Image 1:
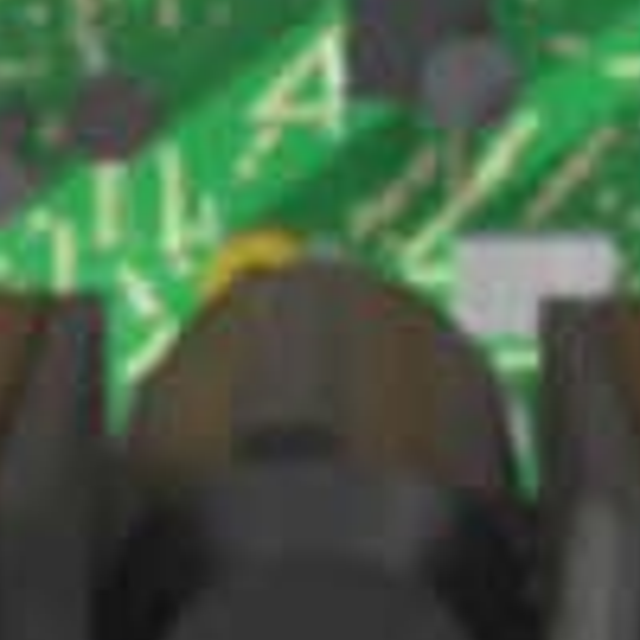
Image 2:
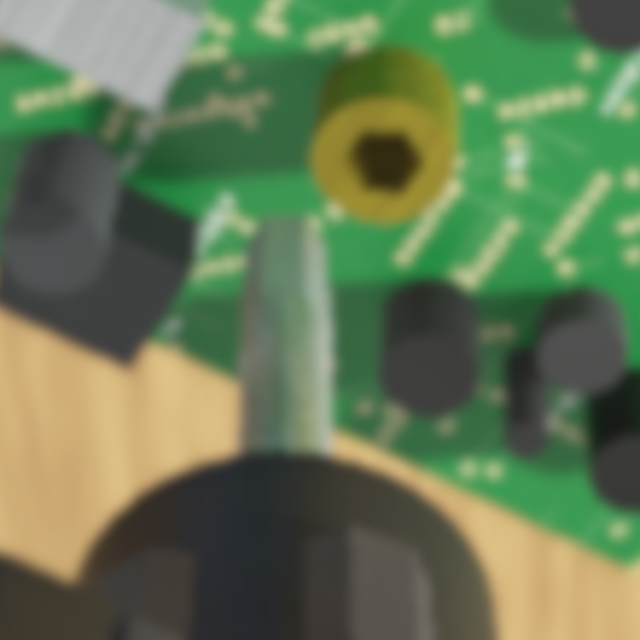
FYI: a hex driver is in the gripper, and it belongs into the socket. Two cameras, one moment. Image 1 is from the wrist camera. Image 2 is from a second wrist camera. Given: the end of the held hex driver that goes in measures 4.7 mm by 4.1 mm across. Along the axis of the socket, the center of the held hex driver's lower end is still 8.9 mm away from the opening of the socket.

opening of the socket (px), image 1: (260, 293)
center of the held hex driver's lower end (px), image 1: (322, 266)
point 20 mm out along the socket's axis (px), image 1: (251, 336)
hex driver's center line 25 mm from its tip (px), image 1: (321, 367)
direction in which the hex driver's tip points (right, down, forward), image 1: [-0.02, -0.28, 0.96]
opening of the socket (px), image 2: (383, 162)
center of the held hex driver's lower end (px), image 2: (285, 246)
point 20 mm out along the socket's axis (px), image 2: (373, 353)
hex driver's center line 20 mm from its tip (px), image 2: (283, 426)
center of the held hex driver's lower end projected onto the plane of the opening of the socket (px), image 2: (293, 166)
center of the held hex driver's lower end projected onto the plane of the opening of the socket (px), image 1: (323, 249)

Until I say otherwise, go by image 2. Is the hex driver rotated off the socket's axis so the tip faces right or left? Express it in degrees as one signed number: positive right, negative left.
-3

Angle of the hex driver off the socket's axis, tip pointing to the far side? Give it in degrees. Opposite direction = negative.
6

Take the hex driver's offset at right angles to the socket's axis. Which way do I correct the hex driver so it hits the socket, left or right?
right

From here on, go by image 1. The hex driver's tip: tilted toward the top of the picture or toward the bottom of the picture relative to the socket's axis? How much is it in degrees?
6 degrees up
